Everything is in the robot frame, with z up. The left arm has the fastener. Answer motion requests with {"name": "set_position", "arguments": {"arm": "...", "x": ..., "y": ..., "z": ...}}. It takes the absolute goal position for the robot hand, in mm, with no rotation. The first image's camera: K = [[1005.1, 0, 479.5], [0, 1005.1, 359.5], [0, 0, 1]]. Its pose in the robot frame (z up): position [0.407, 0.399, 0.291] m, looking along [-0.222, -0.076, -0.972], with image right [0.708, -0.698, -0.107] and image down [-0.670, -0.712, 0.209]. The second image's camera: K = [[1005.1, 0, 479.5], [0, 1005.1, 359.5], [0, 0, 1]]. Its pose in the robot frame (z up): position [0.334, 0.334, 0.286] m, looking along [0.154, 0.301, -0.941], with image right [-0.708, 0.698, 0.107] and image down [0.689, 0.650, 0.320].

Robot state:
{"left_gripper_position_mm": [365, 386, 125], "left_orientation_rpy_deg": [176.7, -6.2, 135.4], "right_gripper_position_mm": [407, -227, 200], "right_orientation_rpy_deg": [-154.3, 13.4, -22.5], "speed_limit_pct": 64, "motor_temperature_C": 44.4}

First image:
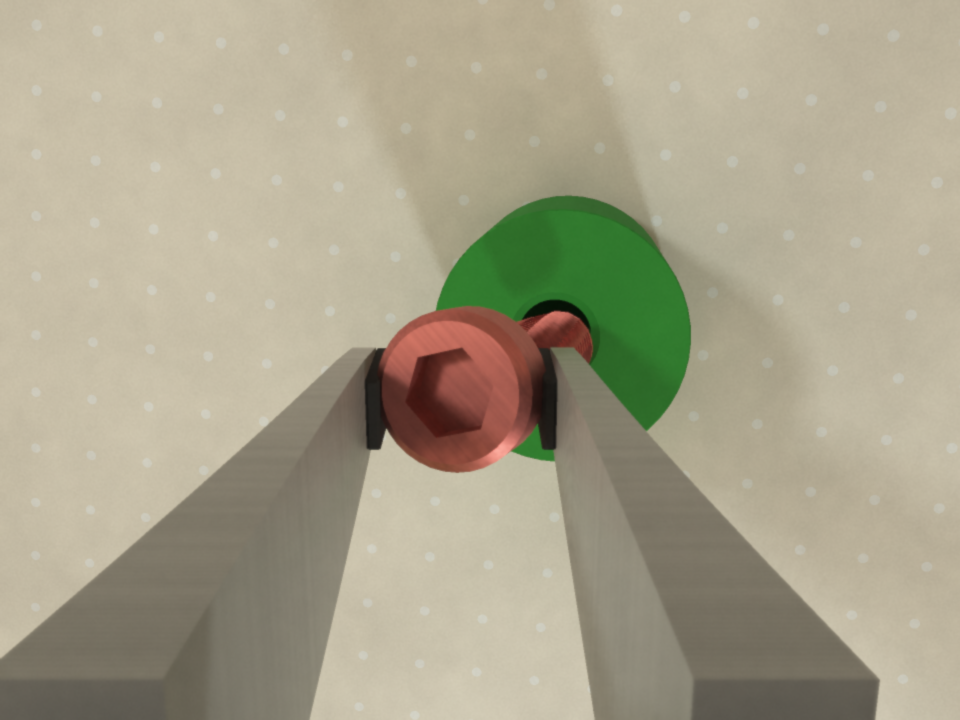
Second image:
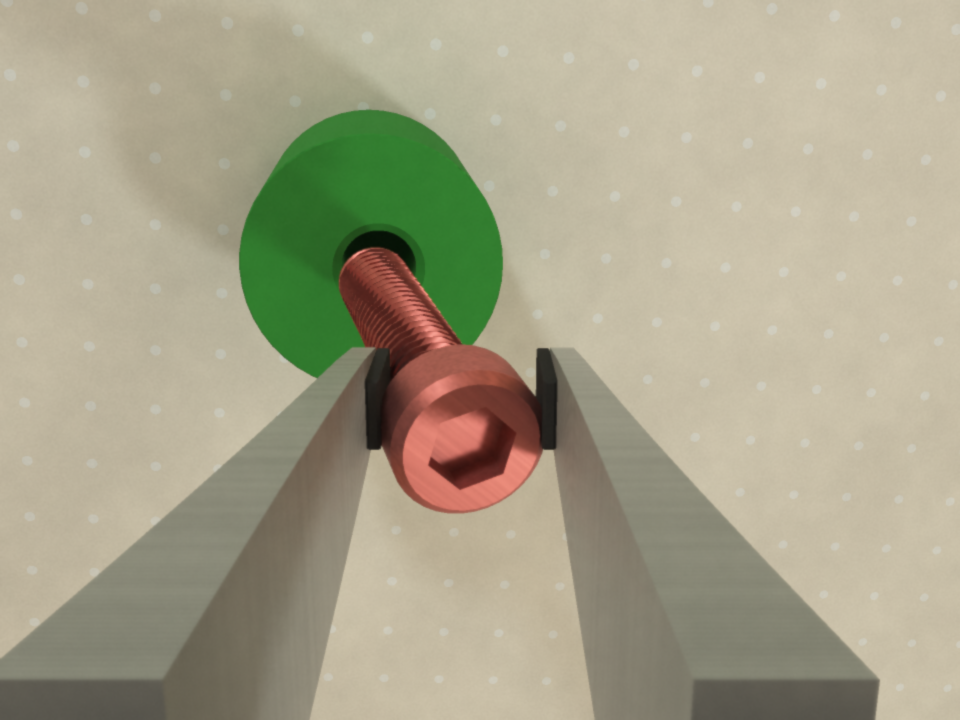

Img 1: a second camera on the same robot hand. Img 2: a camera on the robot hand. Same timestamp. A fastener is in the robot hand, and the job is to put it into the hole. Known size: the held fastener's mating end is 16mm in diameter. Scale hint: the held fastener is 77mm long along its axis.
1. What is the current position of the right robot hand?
[407, -227, 200]
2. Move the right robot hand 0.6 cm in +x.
{"name": "set_position", "arguments": {"arm": "right", "x": 413, "y": -227, "z": 200}}
